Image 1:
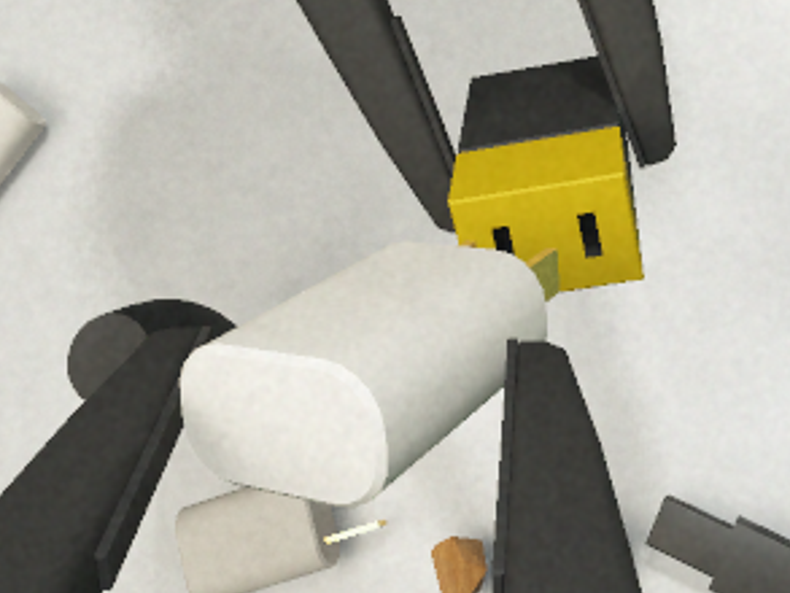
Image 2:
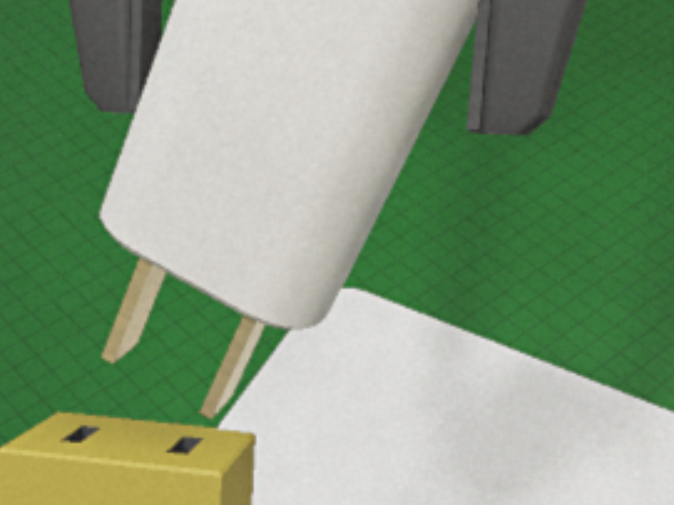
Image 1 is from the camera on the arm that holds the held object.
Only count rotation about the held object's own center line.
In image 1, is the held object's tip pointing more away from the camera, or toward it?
Away
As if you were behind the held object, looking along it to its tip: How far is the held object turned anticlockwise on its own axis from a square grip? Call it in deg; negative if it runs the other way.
+6
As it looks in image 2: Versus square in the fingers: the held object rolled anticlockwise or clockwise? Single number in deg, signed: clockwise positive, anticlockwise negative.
-6
